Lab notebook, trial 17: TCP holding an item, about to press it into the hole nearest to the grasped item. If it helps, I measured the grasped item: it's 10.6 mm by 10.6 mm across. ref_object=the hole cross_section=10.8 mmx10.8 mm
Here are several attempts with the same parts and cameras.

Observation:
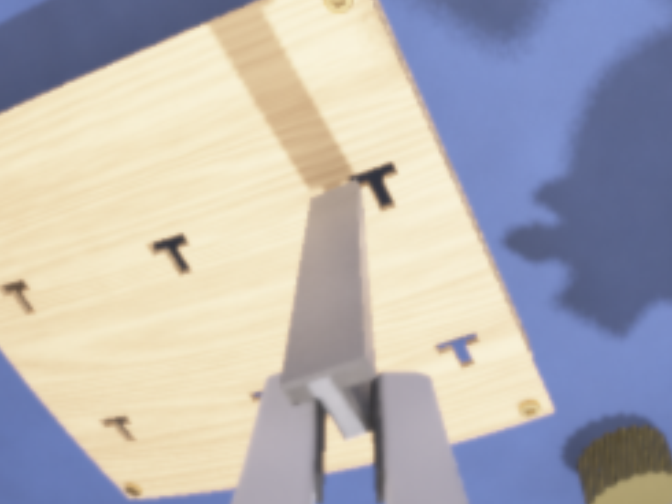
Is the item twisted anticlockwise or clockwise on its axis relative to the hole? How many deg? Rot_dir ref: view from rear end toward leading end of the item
0°
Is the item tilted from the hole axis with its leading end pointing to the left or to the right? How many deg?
3° left
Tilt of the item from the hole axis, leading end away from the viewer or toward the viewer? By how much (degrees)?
12° away
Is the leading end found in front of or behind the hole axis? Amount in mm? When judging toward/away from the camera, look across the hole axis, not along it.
3 mm behind

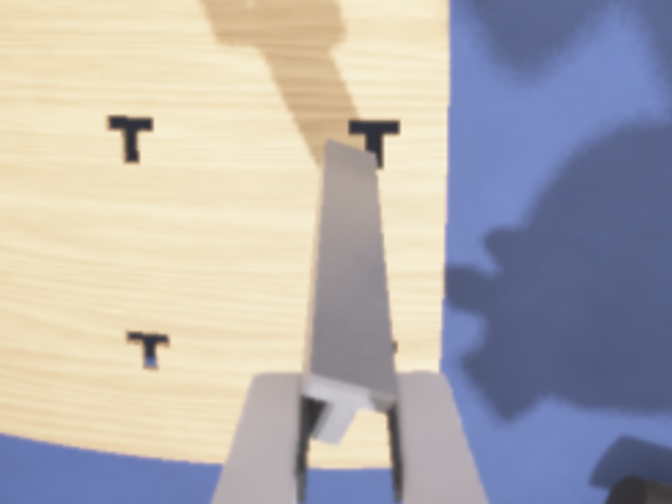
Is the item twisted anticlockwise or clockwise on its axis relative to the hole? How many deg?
20° clockwise
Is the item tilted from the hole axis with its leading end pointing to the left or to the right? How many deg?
0°
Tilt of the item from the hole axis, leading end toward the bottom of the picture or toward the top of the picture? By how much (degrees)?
9° up
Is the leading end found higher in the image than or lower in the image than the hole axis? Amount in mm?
5 mm lower

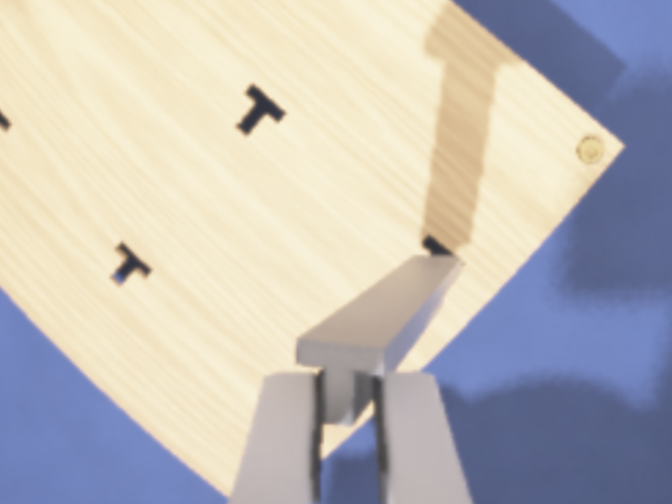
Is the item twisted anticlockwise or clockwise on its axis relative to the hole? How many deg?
40° anticlockwise
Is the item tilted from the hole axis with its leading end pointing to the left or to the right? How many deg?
9° right
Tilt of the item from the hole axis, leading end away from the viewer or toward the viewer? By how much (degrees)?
7° away
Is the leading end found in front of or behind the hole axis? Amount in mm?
1 mm behind

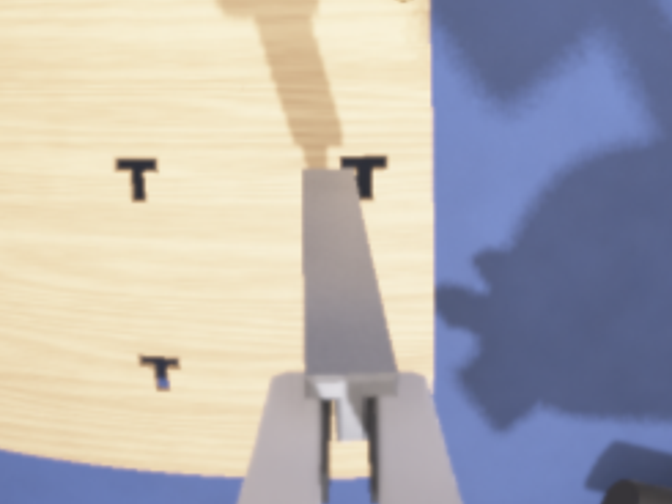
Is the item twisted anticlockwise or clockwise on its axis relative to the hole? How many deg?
2° clockwise
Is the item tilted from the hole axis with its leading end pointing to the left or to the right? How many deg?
4° left
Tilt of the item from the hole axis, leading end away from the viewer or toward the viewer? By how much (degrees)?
5° toward
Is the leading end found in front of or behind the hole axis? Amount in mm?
0 mm
